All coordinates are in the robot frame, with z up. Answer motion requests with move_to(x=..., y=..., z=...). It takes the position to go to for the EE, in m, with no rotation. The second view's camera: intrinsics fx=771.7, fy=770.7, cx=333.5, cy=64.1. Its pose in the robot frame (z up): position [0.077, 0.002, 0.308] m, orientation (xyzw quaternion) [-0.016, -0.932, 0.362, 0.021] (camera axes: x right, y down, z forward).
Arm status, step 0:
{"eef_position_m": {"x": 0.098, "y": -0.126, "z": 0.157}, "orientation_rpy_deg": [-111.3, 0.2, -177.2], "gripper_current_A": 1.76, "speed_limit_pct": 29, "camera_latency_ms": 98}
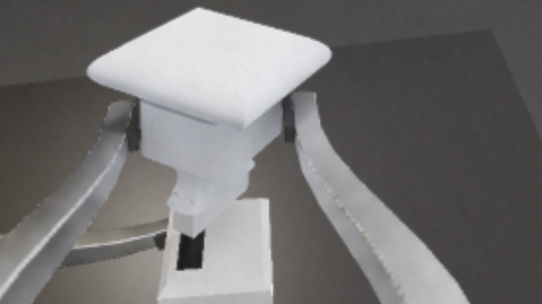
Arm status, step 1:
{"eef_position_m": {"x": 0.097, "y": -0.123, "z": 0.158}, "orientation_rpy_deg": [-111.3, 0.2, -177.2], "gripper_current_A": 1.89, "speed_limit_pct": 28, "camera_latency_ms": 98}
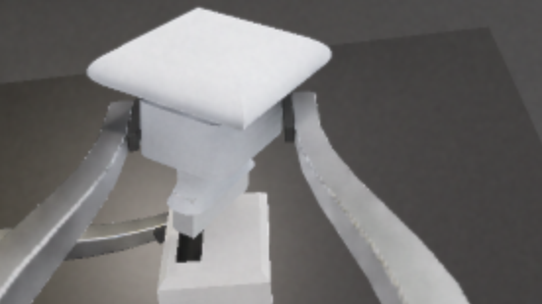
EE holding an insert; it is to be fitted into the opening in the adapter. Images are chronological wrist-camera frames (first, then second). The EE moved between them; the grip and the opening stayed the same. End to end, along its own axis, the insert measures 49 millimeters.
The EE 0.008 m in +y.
move_to(x=0.097, y=-0.115, z=0.158)
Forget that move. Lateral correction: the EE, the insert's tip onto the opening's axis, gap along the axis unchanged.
move_to(x=0.103, y=-0.123, z=0.158)
